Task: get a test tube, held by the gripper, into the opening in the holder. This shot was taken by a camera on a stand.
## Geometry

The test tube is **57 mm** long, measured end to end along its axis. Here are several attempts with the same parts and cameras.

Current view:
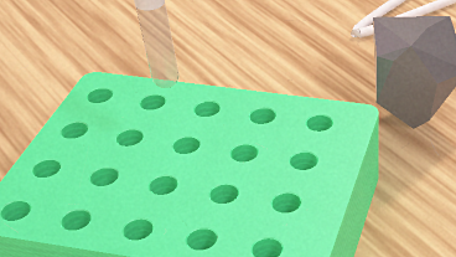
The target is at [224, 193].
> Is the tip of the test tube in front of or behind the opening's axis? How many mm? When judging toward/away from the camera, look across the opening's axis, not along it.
13.7 mm behind
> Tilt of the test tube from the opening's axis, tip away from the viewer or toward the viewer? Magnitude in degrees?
0°
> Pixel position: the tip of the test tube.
[167, 85]
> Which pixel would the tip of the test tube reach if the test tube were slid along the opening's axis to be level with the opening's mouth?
[185, 172]

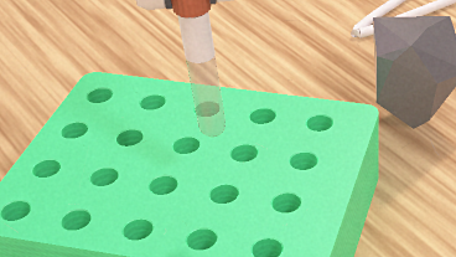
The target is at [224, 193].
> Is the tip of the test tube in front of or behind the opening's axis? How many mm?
0.0 mm
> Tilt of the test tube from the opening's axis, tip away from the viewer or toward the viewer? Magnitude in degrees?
0°
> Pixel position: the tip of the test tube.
[213, 133]
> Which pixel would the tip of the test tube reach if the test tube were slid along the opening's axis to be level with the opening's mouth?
[224, 193]

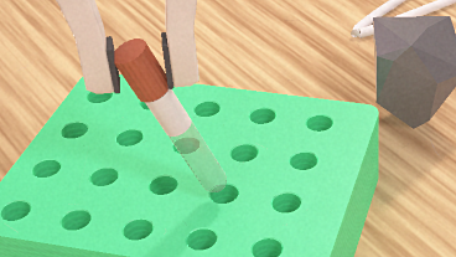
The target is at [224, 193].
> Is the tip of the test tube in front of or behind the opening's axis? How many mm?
1.2 mm in front
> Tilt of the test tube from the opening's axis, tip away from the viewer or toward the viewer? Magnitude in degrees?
1° away
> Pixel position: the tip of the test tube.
[219, 187]
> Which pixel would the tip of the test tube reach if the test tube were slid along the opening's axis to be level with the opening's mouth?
[220, 196]

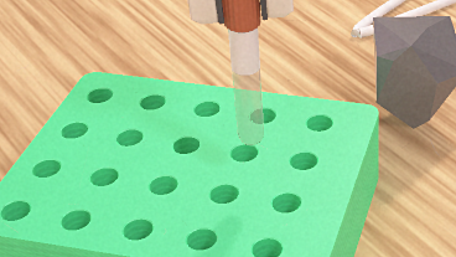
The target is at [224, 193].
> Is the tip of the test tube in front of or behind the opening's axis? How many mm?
3.1 mm behind
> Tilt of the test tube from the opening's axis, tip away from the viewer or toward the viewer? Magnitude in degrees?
1° away
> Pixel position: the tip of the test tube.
[251, 142]
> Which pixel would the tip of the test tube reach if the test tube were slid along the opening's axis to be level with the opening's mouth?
[256, 182]
